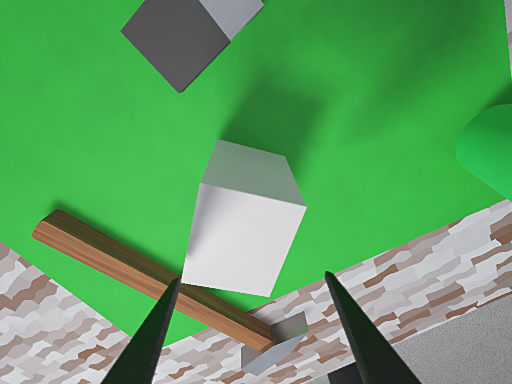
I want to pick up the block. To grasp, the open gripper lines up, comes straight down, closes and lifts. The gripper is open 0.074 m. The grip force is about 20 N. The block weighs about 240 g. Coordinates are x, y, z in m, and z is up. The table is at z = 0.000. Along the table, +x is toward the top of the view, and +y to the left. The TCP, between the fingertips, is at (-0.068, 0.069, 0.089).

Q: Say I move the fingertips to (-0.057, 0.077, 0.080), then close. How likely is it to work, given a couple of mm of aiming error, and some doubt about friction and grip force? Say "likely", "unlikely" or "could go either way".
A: unlikely

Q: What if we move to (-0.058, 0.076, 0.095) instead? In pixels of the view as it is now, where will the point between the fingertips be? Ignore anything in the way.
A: (238, 270)

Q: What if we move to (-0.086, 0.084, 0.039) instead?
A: (231, 243)

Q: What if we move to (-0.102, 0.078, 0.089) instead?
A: (238, 321)

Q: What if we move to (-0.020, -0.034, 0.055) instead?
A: (434, 163)

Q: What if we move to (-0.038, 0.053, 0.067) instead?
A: (282, 204)

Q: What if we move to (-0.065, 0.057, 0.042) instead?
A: (269, 221)

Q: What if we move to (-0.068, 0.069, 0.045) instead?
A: (251, 227)

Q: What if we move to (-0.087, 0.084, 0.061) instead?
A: (230, 266)
